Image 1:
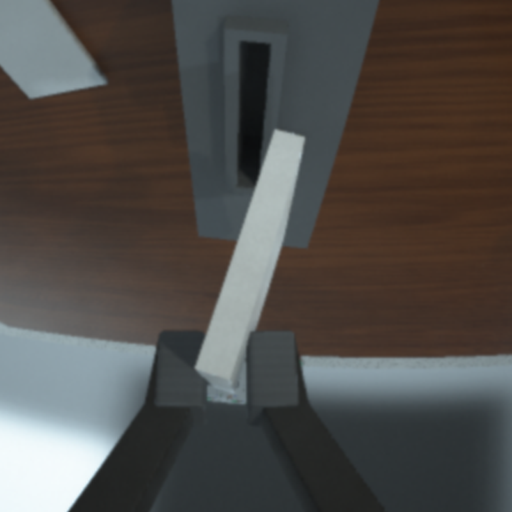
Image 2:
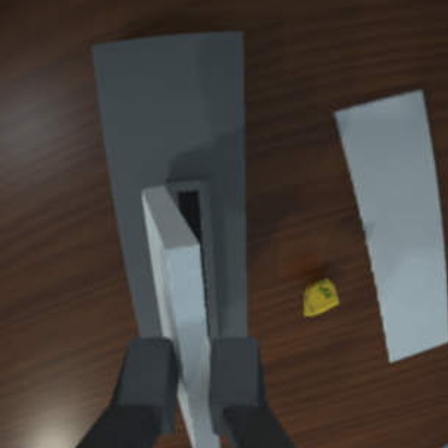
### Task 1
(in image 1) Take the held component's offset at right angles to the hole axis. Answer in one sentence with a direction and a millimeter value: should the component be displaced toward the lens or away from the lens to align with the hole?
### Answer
It should be displaced 7 mm toward the lens.
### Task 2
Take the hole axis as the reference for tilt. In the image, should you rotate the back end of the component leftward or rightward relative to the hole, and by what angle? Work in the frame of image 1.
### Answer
Rightward, 10.5°
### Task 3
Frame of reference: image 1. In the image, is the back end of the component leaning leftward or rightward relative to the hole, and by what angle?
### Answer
Leftward, 10.5°
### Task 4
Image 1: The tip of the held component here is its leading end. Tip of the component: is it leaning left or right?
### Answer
Right.
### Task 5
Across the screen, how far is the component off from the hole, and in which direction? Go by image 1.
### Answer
9 mm to the right
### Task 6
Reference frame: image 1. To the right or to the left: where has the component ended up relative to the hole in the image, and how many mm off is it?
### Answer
To the right, 9 mm
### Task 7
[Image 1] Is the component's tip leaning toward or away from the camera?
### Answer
It's leaning toward the camera.
